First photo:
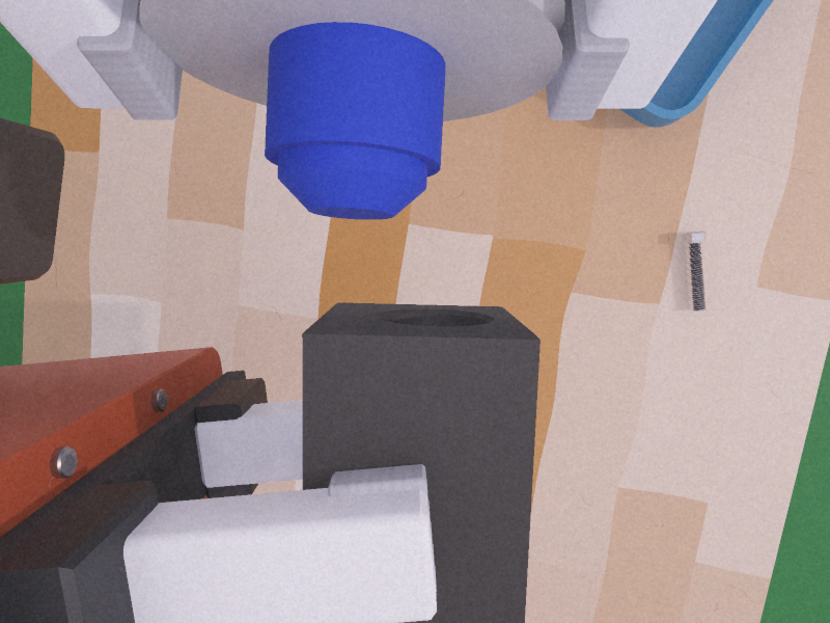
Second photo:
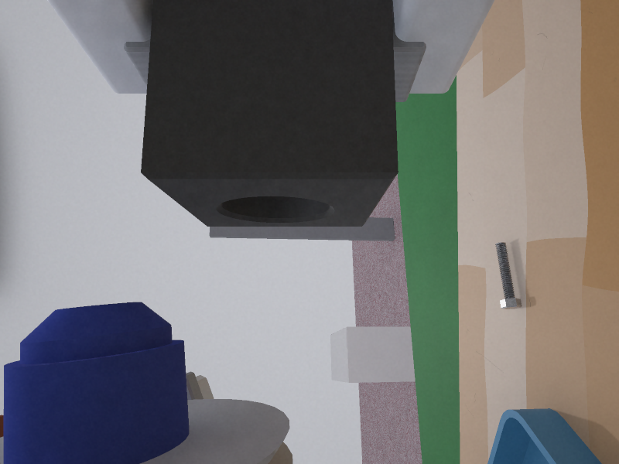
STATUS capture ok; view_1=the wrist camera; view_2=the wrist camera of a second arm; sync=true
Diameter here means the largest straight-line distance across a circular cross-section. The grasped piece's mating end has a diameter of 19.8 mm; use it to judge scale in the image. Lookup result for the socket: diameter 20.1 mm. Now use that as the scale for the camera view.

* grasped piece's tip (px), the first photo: [351, 213]
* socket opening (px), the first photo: [434, 316]
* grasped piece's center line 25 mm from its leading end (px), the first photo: [360, 25]
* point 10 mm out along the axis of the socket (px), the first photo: [436, 261]
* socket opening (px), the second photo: [275, 211]
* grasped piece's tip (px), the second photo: [100, 305]
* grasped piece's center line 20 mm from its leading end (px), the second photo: [104, 448]
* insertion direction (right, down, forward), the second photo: [0.00, -0.98, 0.18]
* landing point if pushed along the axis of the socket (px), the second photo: [109, 193]
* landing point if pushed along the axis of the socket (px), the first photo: [350, 340]
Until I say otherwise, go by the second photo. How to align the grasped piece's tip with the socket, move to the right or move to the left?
right
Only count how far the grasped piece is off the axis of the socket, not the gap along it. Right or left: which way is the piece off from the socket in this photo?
It's off to the left.
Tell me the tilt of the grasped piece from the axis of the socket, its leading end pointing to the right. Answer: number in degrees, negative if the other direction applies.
-6
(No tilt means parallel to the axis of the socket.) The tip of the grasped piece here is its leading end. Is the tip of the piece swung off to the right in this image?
No.
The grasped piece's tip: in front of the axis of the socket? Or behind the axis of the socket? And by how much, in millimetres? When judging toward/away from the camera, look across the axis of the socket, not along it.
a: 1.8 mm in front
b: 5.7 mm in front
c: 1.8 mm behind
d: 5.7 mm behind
b
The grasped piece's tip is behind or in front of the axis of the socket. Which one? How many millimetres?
in front, 5.7 mm
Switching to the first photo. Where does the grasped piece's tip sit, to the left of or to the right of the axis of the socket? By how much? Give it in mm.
left, 13.2 mm
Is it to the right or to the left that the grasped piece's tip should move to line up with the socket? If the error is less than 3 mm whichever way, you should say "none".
right
